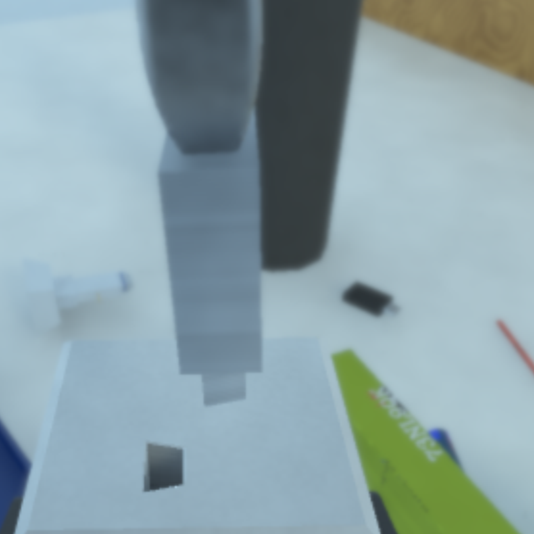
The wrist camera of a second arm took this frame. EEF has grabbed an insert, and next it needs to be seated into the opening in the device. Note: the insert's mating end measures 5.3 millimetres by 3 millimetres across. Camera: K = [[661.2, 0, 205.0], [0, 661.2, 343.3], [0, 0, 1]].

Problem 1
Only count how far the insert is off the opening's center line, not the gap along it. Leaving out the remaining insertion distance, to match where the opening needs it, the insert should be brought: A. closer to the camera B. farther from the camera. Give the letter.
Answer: B

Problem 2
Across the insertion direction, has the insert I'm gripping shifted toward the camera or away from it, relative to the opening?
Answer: It has shifted toward the camera.
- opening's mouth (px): x=164, y=465
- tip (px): x=225, y=383
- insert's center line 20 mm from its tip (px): x=209, y=114
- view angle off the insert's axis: 49 degrees
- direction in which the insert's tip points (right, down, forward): [0.06, 0.80, 0.60]
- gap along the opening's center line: 9.7 mm
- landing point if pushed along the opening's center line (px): x=223, y=472
